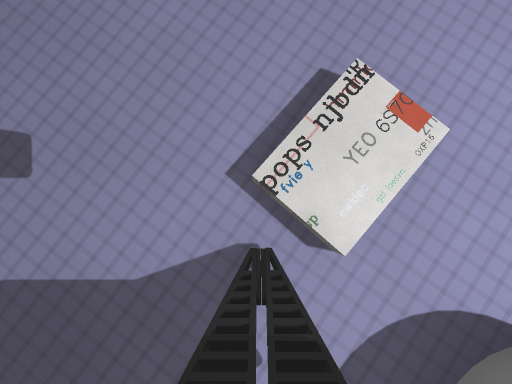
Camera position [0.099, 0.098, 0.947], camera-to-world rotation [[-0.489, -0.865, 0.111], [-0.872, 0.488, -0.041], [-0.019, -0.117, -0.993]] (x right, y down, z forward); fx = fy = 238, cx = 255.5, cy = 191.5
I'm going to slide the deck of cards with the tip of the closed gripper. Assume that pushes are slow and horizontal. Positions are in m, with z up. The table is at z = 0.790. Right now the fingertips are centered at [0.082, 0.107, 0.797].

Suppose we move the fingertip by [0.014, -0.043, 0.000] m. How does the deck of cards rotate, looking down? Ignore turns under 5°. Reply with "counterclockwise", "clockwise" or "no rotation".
no rotation

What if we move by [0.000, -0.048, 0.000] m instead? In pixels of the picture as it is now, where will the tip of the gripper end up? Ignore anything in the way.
[327, 213]

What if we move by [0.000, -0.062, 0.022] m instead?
[360, 199]

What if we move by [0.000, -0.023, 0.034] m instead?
[302, 236]

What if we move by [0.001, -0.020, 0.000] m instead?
[287, 234]
